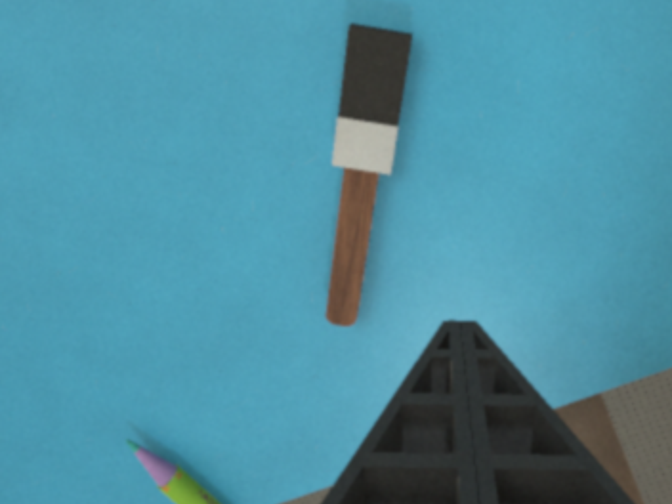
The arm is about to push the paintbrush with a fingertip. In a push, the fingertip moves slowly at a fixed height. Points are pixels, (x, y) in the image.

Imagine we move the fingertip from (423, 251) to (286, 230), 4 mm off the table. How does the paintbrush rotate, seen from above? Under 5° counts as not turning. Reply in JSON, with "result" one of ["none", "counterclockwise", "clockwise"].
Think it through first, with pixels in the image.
In the image, it goes mostly left.
The center of mass is at (361, 172).
The push's line passes below the center of mass.
Pushing left, below the center of mass, turns it clockwise.
Answer: {"result": "clockwise"}
